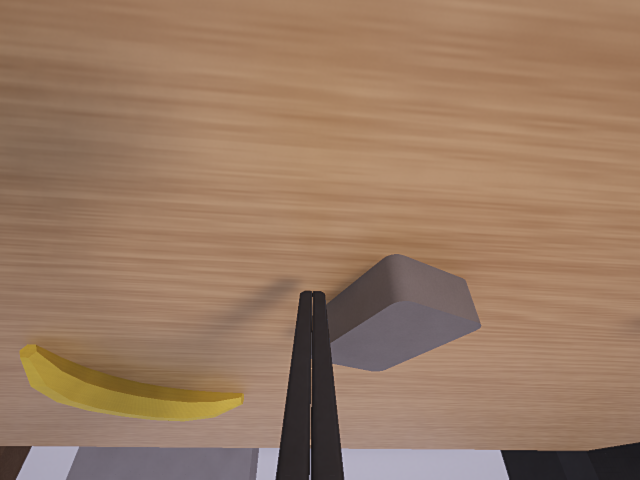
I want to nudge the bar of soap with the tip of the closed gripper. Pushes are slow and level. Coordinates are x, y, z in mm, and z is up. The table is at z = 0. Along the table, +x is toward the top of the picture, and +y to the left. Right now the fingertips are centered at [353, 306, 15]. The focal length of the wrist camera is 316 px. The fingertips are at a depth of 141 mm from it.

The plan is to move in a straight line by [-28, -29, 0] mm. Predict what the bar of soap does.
It slides along with almost no turn.

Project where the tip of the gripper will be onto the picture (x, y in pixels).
[369, 321]

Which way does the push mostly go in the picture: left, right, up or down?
right

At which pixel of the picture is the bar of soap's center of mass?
[384, 322]

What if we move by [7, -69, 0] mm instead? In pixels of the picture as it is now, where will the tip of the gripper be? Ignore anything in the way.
[474, 285]

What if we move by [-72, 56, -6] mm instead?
[226, 343]

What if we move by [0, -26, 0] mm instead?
[370, 294]
